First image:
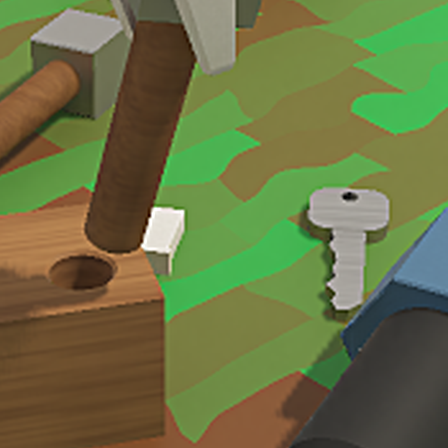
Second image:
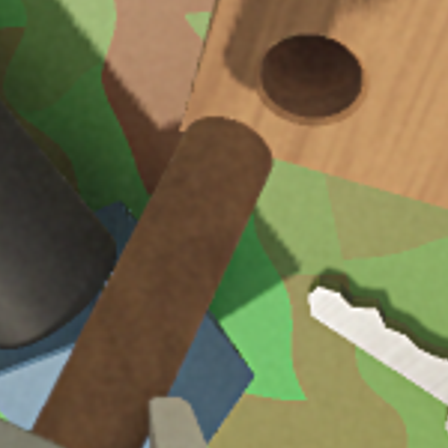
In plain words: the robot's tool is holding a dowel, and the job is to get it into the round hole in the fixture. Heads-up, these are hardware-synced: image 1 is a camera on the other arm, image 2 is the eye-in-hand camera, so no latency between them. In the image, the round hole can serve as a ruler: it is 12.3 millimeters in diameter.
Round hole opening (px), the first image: (80, 269)
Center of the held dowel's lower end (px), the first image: (112, 237)
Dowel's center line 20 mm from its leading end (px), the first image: (137, 148)
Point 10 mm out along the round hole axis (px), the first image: (79, 223)
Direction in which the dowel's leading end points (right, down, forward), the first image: [-0.20, 0.69, 0.69]
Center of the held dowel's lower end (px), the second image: (230, 145)
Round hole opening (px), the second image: (310, 80)
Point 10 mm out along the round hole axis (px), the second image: (302, 130)
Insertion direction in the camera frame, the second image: [0.24, -0.59, 0.77]
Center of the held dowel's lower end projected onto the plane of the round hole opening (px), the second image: (242, 93)
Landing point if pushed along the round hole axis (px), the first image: (113, 286)
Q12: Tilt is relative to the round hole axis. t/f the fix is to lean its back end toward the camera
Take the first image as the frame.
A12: false
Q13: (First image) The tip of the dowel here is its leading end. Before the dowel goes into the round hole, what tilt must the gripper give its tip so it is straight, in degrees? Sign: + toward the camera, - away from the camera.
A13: +7°
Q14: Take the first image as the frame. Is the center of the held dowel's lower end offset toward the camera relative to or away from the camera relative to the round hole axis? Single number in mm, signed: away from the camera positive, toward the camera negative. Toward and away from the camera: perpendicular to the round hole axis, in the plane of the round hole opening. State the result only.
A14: -6.1
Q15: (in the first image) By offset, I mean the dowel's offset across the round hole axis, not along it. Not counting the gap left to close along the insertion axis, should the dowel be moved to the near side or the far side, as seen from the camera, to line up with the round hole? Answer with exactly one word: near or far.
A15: far
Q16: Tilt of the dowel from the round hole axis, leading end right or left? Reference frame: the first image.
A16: Left
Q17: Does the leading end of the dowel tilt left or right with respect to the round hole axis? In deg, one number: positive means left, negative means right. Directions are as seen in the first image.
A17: 13
